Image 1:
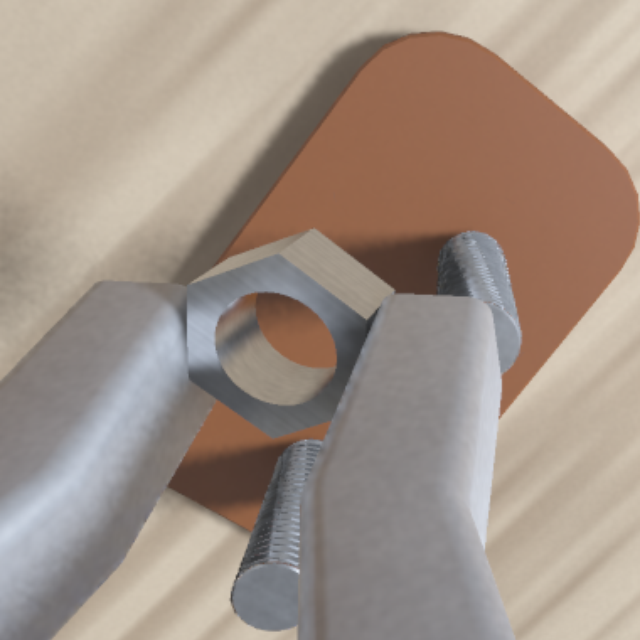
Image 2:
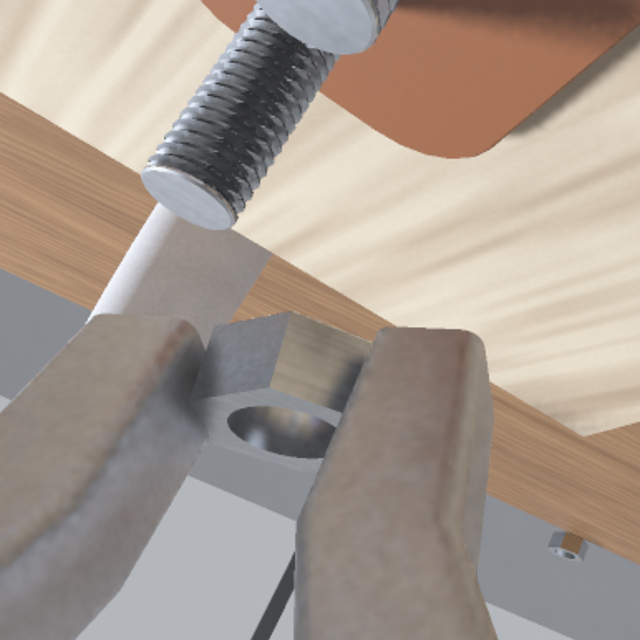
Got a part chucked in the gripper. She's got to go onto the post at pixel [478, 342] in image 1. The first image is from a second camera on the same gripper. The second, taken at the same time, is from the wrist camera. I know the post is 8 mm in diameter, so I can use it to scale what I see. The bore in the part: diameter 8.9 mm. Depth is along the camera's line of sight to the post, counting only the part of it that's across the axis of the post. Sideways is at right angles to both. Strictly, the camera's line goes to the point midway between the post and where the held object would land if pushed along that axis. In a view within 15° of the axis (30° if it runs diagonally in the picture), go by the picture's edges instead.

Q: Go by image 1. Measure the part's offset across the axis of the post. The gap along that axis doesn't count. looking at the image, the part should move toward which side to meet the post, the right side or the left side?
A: the right side
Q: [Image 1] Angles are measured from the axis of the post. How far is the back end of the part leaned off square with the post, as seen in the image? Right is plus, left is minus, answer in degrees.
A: -13.4°
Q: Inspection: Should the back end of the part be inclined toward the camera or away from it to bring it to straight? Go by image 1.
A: The back end should be inclined 5.9° toward the camera.
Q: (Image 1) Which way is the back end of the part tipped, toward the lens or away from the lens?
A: Away from the lens
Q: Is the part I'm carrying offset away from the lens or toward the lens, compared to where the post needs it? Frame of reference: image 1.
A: It's offset toward the lens.
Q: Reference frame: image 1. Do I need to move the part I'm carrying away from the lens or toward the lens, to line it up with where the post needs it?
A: I need to move it away from the lens.
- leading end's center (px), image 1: (311, 316)
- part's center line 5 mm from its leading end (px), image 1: (285, 340)
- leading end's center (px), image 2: (308, 358)
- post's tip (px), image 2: (187, 201)
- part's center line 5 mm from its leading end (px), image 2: (293, 413)
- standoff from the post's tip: 0.80 cm
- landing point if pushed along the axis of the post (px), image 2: (352, 278)
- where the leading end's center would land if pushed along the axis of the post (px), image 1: (323, 288)
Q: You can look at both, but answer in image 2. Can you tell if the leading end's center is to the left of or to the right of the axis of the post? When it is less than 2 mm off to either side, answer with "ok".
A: right
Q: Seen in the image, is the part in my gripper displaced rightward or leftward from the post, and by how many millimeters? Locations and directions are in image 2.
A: Rightward, 13.8 mm
